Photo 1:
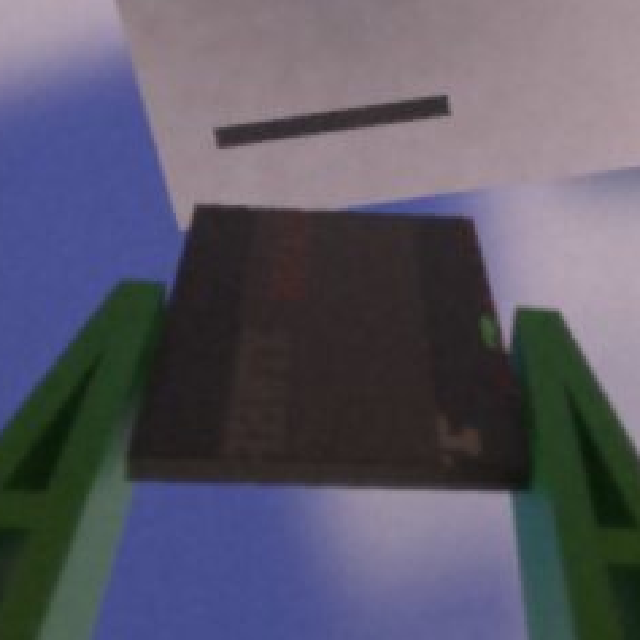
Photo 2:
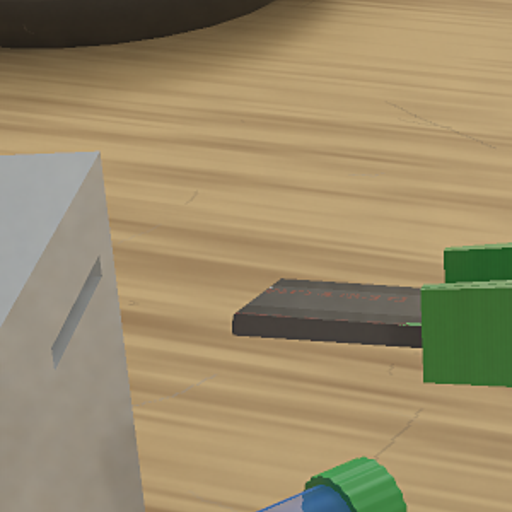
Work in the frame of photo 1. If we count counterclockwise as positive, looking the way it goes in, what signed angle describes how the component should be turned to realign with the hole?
14°
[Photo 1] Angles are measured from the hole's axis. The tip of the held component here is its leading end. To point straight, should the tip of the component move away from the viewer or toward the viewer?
toward
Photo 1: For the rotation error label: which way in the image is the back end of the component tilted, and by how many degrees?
Right, 2°
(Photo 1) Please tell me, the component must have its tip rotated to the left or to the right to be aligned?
To the right.
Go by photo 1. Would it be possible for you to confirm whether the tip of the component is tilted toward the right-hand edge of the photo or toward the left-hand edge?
It is tilted toward the left-hand edge.
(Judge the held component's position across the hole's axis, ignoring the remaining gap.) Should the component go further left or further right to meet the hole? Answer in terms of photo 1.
left
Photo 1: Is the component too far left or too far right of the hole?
right
